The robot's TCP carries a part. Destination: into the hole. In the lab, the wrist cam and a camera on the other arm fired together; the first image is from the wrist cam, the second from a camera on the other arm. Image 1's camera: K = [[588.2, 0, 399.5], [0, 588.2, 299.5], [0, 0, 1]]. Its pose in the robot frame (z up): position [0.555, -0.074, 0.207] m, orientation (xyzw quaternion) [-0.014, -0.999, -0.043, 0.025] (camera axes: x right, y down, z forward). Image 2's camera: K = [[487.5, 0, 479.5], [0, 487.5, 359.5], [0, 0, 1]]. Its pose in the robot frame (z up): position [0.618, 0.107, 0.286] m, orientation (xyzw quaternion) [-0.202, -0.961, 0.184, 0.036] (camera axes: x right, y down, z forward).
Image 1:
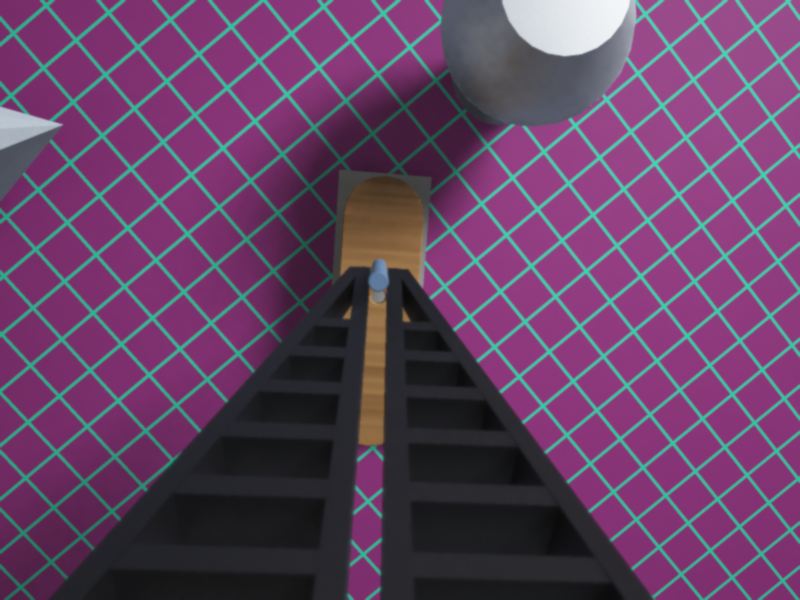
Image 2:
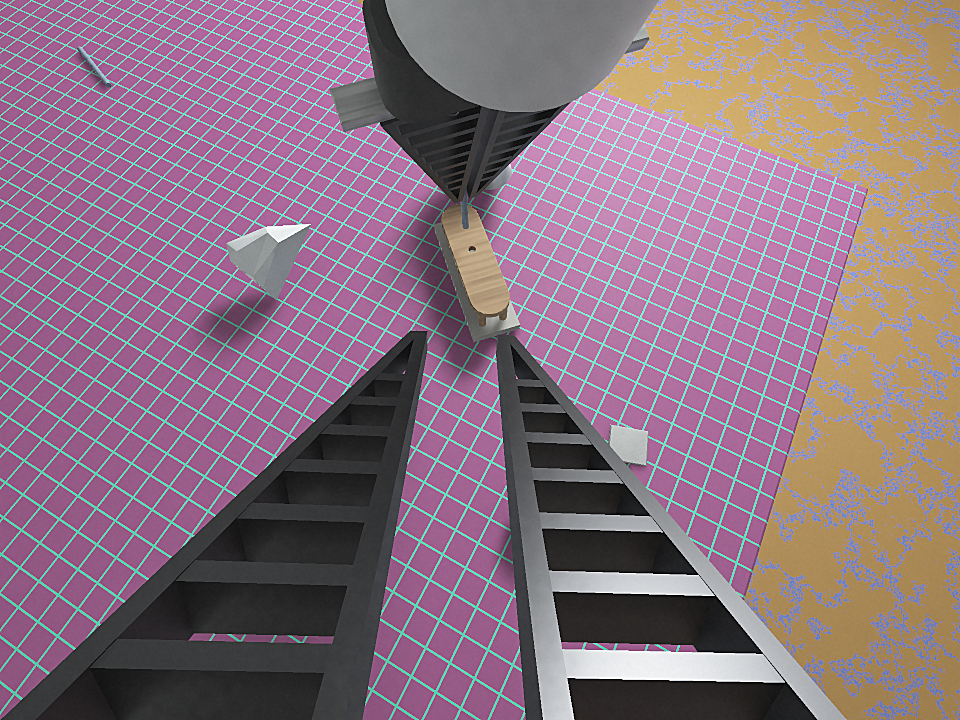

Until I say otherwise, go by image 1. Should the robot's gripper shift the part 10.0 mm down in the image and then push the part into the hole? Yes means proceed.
Yes. It's already straight, so go ahead.
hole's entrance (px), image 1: (378, 296)
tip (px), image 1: (379, 265)
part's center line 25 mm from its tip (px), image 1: (378, 271)
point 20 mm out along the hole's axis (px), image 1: (379, 302)
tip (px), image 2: (465, 226)
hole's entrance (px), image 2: (471, 249)
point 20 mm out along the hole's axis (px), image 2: (471, 229)
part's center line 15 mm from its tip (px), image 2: (464, 211)
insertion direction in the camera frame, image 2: [0.01, 0.37, 0.93]
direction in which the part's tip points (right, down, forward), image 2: [0.01, 0.34, 0.94]
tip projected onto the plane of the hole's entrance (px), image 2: (466, 237)
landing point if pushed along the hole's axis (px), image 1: (378, 264)
